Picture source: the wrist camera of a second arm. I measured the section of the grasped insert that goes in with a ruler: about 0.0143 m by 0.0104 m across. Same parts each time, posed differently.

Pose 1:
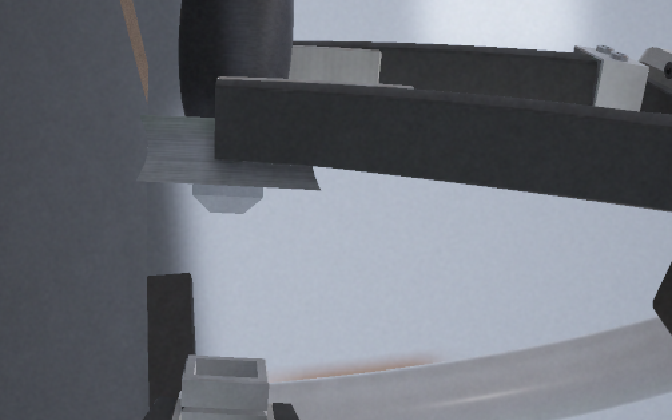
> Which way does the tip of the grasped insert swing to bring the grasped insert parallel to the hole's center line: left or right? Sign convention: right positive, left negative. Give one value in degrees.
0
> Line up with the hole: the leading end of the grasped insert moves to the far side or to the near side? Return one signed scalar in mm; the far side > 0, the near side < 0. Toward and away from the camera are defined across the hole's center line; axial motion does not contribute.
6.6
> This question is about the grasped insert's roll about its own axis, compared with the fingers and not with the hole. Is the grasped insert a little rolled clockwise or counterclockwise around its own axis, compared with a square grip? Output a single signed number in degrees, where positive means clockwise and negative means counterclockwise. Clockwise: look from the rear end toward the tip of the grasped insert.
-2
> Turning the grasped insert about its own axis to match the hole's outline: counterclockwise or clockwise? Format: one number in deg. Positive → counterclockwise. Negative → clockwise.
-1
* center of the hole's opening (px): (226, 367)

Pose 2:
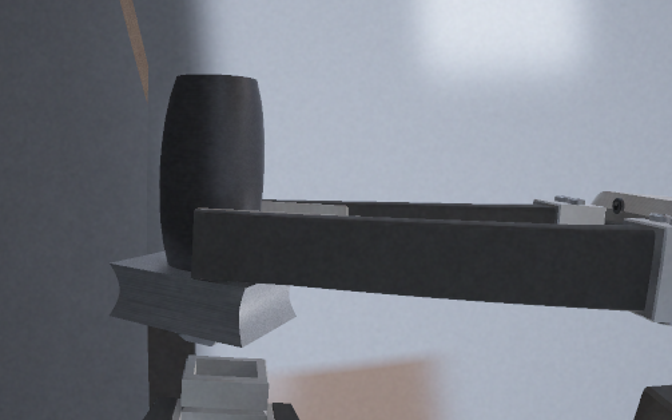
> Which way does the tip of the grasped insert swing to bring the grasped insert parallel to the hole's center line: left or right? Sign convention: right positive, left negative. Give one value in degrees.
0
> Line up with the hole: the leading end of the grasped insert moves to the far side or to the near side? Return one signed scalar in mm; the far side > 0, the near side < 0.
-4.2
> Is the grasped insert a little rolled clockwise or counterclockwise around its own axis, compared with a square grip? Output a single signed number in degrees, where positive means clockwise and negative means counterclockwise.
28
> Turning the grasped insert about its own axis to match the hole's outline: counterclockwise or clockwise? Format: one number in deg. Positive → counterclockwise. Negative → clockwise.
28
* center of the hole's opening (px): (226, 367)

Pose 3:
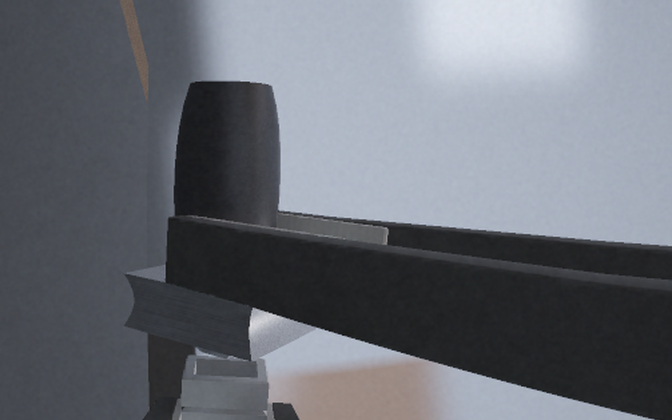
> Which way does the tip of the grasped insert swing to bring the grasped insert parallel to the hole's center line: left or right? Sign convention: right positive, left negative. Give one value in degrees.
-1
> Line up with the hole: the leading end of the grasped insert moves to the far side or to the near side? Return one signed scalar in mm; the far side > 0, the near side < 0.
-0.8
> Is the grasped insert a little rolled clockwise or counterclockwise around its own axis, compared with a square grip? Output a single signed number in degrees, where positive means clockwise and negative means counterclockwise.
0
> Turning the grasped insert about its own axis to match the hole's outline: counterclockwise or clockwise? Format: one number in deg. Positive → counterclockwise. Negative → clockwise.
34
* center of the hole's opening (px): (226, 367)

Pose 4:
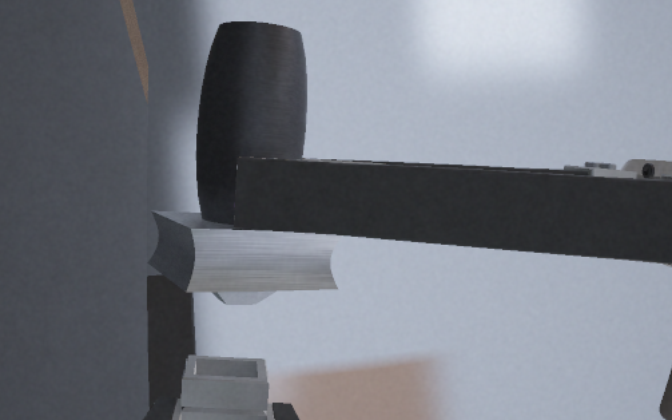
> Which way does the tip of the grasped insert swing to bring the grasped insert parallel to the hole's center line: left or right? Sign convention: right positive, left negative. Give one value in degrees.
2
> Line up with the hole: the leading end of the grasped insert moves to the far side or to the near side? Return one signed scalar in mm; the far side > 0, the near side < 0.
0.0
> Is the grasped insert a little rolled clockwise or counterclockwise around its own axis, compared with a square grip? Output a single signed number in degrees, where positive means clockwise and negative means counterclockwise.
-24
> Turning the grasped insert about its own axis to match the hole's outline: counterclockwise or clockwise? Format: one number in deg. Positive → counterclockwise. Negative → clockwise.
-24
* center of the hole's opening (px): (226, 367)

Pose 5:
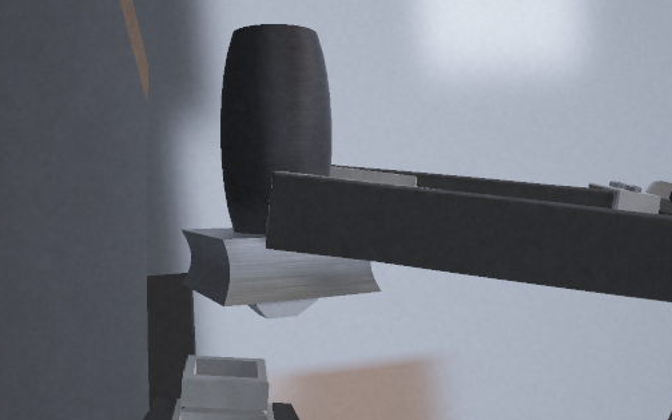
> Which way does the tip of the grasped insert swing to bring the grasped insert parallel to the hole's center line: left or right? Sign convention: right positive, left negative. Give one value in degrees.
-4
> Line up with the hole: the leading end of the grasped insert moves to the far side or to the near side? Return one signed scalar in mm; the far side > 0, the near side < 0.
5.6
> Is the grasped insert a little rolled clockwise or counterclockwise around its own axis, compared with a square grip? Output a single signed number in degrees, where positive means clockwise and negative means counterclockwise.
-21
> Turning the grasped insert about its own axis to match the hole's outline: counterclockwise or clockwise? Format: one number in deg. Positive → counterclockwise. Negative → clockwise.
-21
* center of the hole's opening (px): (226, 367)

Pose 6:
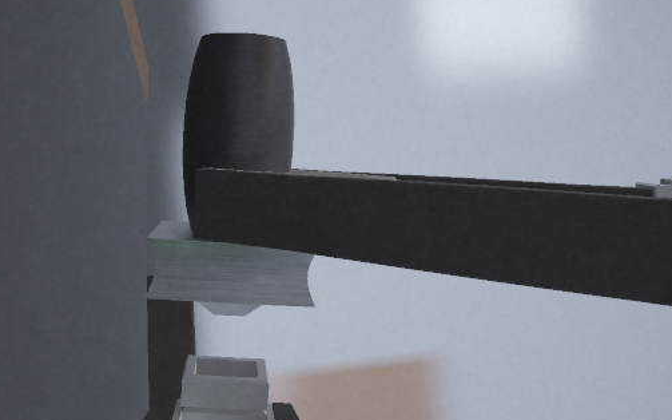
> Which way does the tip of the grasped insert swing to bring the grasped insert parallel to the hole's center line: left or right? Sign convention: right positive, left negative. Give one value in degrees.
0
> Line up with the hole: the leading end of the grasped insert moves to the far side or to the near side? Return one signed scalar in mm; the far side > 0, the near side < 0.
0.0
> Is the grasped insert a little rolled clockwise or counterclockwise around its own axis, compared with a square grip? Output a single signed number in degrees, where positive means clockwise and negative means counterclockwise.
-19
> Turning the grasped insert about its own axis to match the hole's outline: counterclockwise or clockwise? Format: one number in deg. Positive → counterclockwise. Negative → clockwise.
0
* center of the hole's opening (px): (226, 367)

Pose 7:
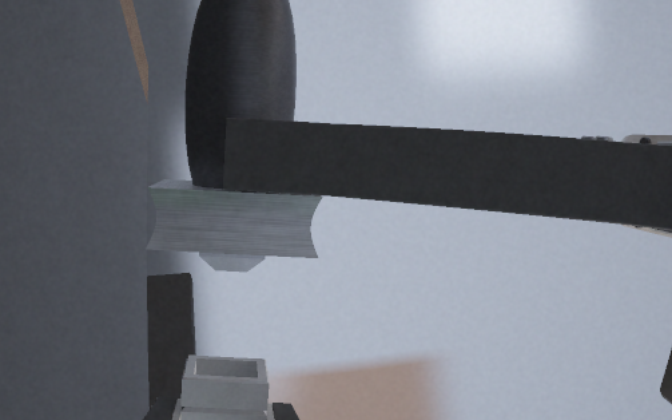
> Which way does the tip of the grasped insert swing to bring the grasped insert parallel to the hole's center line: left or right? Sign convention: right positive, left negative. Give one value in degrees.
0
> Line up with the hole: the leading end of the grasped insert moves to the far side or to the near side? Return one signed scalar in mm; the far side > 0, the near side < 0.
0.0
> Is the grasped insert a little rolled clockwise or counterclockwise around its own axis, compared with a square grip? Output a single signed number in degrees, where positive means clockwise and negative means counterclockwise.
0
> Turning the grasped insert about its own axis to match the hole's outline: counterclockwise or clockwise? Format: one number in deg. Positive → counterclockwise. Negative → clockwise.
0
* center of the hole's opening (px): (226, 367)
